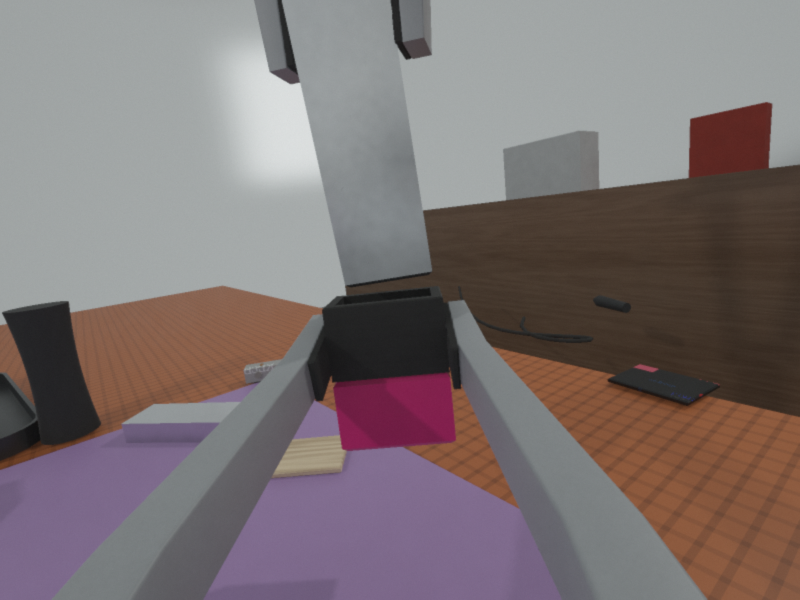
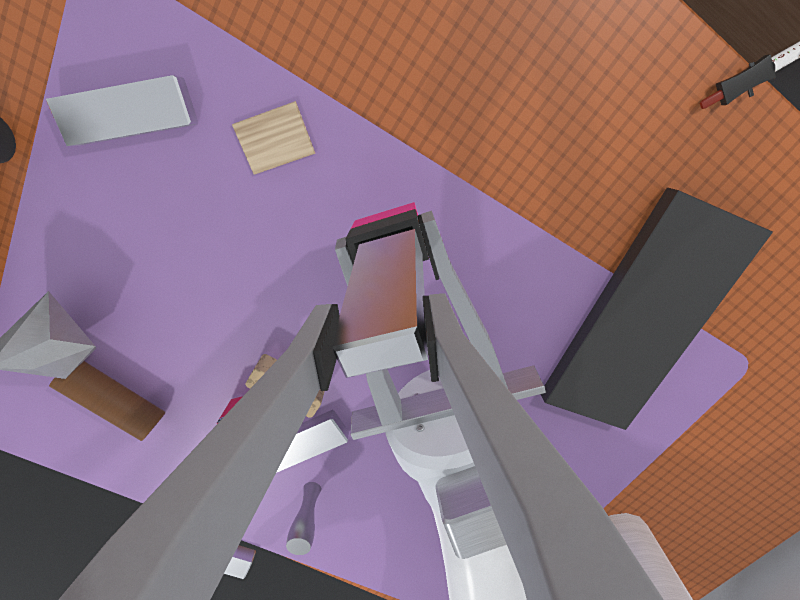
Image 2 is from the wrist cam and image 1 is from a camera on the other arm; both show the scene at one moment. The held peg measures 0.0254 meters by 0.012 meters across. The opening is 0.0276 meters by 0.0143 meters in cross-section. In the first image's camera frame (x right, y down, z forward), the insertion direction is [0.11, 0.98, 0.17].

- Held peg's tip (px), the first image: [390, 277]
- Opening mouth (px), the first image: [384, 296]
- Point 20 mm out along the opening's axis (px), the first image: [376, 229]
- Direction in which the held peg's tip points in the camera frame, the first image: [0.17, 0.94, 0.30]
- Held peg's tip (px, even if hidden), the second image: [390, 248]
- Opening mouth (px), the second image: [387, 249]
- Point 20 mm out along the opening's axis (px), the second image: [385, 262]
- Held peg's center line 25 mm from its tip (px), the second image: [388, 273]
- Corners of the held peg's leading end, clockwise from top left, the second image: [362, 245], [412, 231], [418, 251], [369, 264]
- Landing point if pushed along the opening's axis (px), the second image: [391, 245]
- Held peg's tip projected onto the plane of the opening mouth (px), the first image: [392, 294]
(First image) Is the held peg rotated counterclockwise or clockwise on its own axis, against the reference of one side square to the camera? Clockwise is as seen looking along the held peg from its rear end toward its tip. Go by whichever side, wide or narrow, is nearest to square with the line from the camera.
Clockwise
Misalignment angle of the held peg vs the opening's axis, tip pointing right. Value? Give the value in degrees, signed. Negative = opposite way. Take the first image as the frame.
4.0
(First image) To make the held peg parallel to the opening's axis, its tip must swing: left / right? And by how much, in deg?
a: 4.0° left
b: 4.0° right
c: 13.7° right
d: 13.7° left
a
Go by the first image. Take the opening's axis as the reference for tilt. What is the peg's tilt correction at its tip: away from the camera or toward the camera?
The tip needs 7.4° toward the camera.
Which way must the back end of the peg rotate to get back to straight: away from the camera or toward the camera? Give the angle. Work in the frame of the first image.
Away from the camera, 7.4°
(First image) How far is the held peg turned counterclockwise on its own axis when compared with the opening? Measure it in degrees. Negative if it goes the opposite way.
-0.3
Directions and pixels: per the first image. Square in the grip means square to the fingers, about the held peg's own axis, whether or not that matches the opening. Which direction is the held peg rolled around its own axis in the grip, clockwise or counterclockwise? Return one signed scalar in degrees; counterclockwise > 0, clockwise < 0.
11.1
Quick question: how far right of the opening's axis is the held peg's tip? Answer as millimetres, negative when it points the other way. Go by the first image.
2.3
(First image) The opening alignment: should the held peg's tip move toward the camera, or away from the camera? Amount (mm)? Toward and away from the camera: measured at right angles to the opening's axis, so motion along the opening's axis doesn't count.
1.3 mm toward
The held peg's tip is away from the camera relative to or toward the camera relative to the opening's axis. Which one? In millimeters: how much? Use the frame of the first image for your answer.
1.3 mm away
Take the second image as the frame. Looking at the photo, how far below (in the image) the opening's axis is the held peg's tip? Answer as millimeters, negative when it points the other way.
-2.1
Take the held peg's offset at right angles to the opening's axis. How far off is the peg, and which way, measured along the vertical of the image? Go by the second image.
2.1 mm toward the top
